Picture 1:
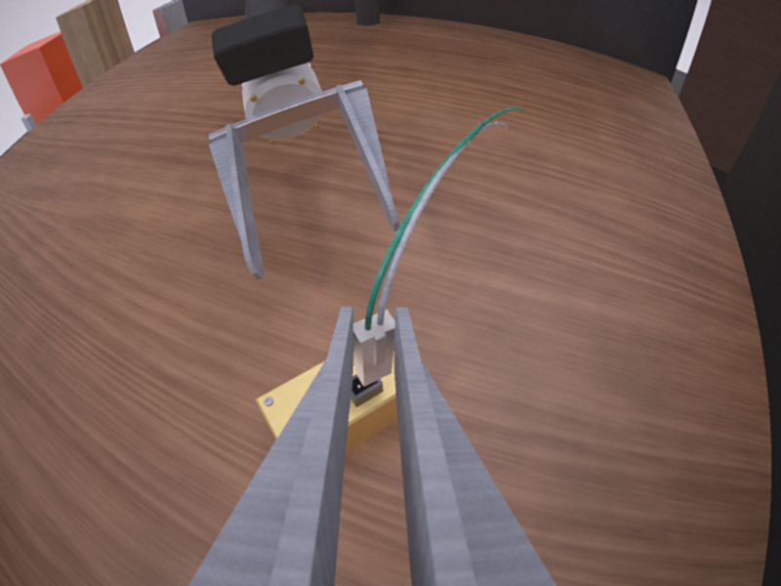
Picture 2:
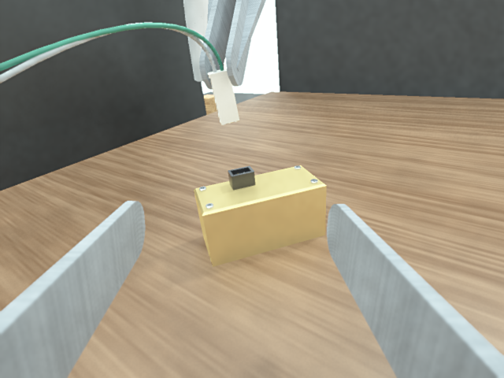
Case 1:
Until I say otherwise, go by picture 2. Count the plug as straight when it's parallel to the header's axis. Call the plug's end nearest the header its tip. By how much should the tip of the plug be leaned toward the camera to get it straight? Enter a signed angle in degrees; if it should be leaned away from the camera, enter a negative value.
3.1°

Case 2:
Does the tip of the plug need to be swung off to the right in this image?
No.

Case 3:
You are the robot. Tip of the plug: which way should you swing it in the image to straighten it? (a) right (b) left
b

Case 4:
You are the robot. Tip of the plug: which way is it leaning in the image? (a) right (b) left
a

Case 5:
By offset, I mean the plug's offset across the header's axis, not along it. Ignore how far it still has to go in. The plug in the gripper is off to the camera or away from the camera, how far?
Away from the camera, 10 mm.

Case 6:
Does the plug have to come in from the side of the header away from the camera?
Yes

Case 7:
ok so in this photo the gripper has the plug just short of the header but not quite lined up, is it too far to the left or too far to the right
too far to the left

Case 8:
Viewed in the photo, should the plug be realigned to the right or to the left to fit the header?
Right

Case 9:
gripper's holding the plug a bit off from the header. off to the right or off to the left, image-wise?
to the left
